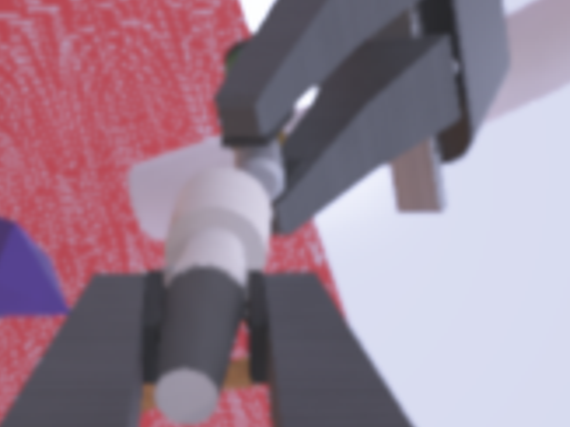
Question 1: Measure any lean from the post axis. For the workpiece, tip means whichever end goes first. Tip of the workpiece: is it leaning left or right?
Right.

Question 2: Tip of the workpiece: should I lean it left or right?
Left.

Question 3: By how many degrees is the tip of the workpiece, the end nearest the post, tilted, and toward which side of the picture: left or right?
5° to the right

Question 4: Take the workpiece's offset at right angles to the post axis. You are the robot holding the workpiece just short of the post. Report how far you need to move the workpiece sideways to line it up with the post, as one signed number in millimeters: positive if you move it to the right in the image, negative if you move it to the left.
+6.4 mm

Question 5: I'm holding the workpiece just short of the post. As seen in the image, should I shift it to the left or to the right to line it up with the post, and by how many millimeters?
To the right, 6.4 mm

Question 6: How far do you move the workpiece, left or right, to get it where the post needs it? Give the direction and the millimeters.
6.4 mm right
